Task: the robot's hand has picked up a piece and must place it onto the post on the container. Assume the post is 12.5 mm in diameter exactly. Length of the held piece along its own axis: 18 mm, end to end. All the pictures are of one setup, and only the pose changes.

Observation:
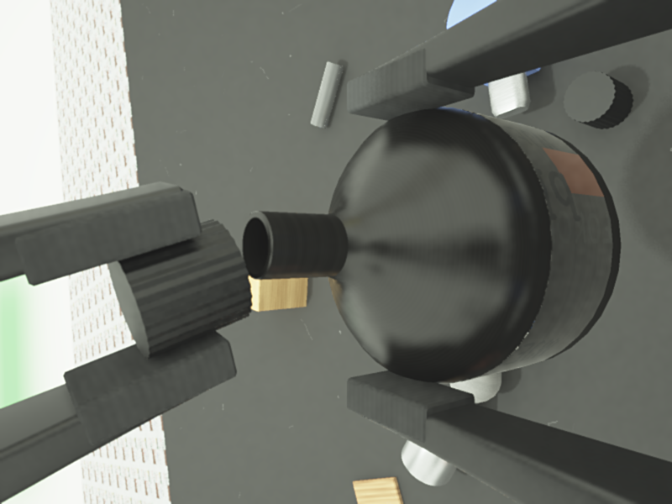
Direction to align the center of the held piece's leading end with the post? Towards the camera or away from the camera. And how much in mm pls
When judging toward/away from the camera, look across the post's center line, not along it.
3.4 mm towards

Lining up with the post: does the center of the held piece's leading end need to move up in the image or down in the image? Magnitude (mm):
4.2 mm up
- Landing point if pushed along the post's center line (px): (246, 268)

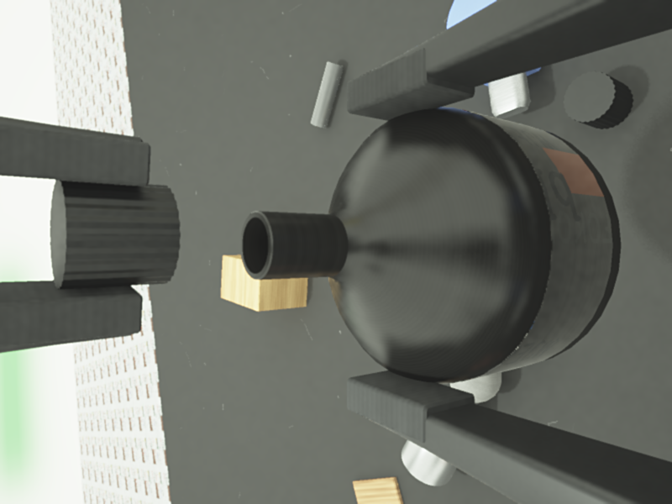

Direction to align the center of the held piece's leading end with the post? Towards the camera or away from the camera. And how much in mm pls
14.9 mm towards

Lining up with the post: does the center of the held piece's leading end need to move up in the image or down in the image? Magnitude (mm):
1.9 mm down
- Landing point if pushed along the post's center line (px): (220, 235)

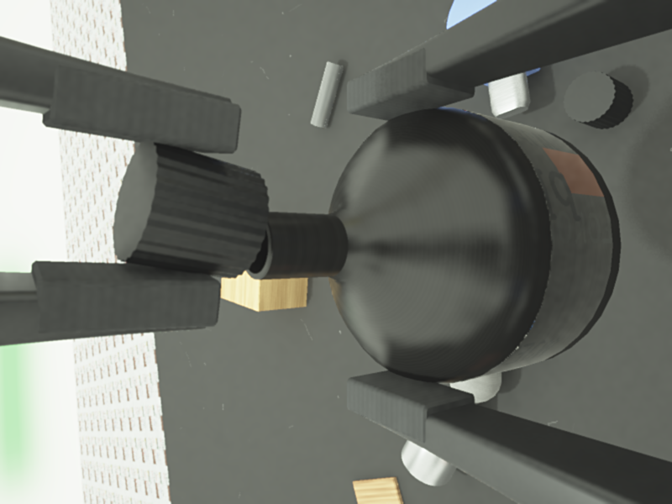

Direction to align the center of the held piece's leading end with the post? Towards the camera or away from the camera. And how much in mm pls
2.7 mm away

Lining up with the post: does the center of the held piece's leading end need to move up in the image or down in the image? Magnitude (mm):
3.7 mm down
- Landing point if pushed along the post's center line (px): (262, 224)
